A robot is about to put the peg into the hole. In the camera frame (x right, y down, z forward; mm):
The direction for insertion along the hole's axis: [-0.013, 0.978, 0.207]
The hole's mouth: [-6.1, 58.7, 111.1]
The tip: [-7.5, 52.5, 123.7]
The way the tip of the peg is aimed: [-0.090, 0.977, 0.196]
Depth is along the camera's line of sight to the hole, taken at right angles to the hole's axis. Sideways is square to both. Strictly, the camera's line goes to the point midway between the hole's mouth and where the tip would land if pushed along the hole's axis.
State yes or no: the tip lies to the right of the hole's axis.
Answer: No
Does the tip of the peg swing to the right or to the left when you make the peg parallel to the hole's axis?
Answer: Right
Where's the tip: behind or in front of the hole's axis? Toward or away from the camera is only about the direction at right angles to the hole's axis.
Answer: Behind
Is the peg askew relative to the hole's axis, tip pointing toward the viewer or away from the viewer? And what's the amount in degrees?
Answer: 0°
